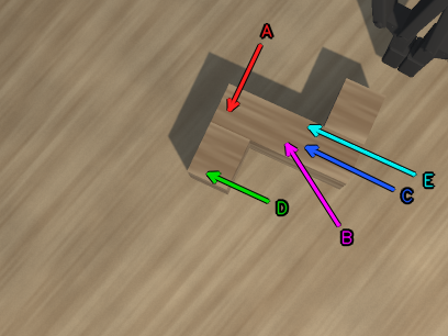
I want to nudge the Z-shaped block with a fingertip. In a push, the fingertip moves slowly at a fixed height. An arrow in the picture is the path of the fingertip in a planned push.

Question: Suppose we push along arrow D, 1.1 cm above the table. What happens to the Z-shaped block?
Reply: It slides, and turns clockwise by about 20° (seen from above).
